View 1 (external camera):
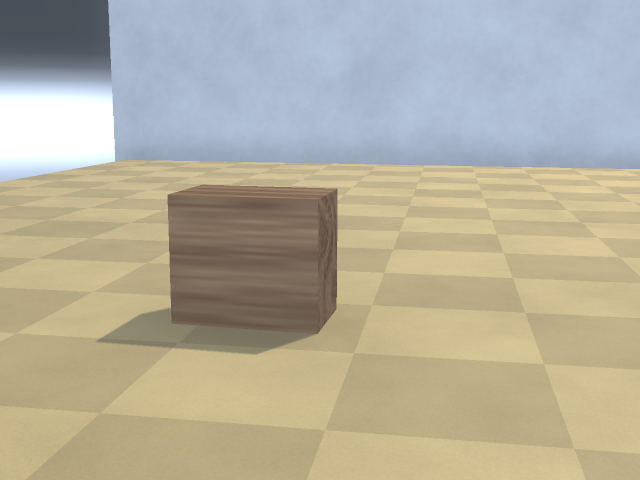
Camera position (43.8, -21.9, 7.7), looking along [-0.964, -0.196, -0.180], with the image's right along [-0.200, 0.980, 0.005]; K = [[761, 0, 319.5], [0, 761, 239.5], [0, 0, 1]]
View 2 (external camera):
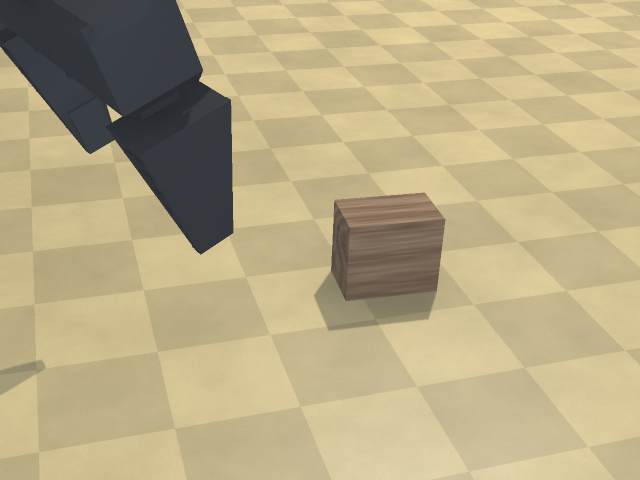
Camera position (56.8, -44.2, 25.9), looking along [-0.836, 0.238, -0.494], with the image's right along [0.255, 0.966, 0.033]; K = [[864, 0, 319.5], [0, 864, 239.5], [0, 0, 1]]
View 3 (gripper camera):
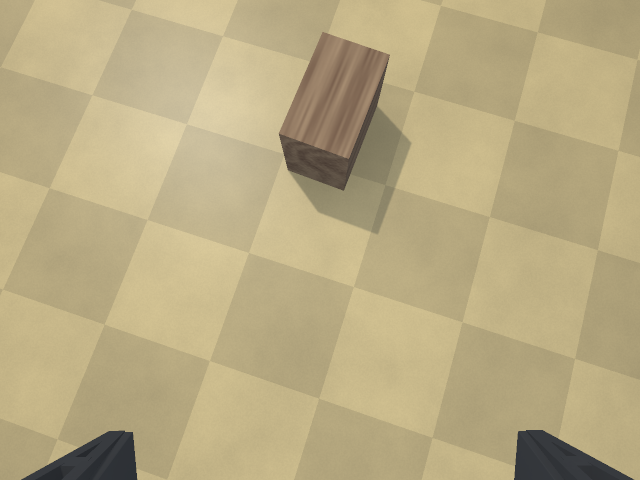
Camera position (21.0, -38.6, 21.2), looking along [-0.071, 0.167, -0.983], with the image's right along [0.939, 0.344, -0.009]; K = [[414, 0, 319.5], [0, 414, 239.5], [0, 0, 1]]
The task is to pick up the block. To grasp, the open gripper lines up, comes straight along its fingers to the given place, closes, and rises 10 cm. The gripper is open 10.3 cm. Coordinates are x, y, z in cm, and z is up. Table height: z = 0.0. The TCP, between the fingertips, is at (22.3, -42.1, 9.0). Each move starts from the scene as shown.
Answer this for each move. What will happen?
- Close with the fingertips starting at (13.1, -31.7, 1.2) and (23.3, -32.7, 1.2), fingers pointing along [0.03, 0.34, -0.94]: It's held firmly, and lifts cleanly.
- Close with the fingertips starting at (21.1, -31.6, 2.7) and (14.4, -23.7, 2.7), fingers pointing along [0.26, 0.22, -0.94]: It's held firmly, and lifts cleanly.
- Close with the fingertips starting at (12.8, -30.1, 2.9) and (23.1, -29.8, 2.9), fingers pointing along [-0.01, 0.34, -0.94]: It's held firmly, and lifts cleanly.
